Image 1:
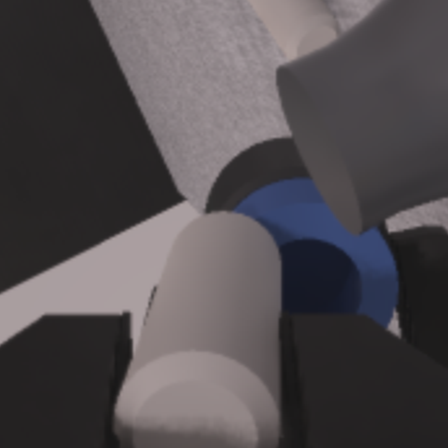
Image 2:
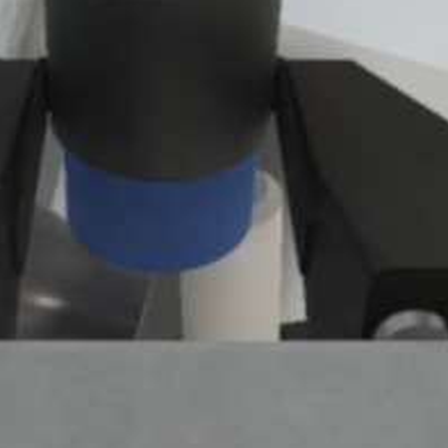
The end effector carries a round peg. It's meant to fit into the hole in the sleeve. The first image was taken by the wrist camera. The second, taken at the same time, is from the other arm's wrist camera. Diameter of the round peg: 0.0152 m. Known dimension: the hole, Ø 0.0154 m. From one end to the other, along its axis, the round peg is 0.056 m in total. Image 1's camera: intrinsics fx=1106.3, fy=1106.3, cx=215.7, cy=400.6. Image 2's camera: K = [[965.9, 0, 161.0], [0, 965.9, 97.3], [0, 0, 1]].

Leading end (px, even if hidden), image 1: (225, 263)
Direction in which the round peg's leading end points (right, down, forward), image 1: [0.06, -0.39, 0.92]
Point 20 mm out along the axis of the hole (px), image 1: (320, 345)
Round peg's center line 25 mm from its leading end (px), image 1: (214, 323)

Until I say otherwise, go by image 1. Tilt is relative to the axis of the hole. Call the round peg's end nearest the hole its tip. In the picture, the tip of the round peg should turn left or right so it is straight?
left

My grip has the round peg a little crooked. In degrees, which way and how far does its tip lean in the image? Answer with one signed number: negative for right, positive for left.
-4°
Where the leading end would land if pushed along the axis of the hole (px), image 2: (229, 182)
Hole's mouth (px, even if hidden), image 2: (159, 210)

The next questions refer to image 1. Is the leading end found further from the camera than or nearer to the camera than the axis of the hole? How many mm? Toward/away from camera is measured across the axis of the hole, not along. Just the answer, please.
6 mm nearer
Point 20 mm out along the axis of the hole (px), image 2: (157, 318)
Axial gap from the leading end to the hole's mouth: 1 mm
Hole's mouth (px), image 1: (306, 292)
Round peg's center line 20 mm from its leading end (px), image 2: (230, 287)
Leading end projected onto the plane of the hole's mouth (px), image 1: (225, 262)
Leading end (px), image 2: (229, 185)

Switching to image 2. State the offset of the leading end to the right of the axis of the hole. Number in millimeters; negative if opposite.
10

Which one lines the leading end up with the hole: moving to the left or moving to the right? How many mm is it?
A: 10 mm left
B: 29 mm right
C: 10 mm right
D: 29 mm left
A

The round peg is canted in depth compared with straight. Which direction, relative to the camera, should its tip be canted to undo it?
Away from the camera
